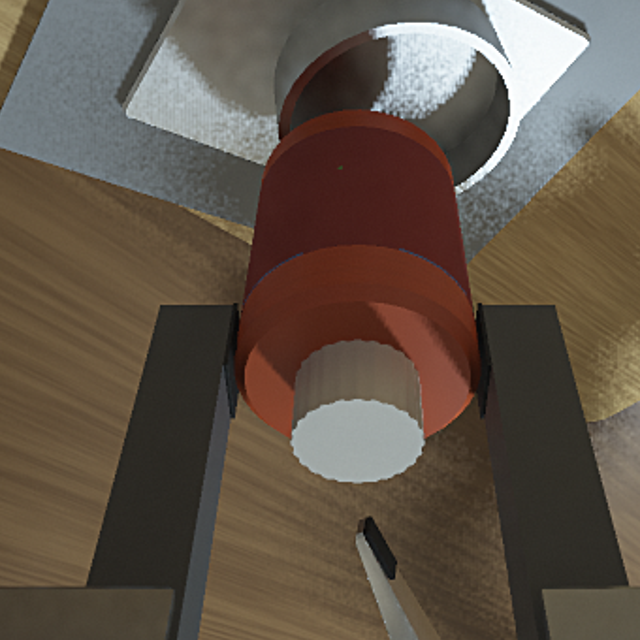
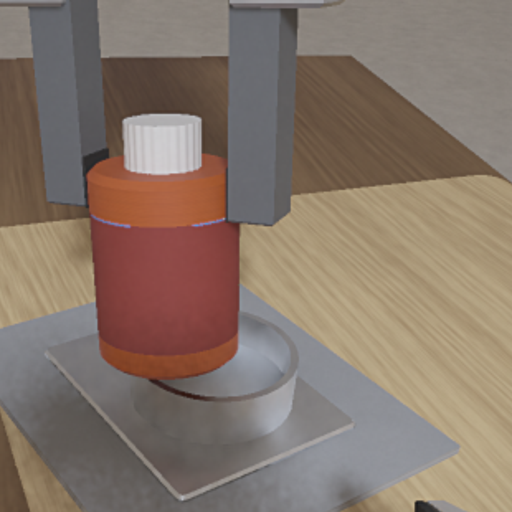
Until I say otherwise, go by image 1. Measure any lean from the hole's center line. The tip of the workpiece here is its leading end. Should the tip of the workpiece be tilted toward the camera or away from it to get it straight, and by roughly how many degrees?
Toward the camera, 8.8°
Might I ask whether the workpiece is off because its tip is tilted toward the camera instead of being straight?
No
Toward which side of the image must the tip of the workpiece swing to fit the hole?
Left
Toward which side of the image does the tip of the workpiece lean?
Right
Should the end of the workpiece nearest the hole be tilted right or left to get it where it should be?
left
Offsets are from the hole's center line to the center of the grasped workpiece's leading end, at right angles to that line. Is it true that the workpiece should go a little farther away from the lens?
No
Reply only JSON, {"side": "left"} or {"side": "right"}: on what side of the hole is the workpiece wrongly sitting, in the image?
{"side": "left"}
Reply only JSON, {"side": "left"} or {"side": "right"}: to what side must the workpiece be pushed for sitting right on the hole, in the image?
{"side": "right"}
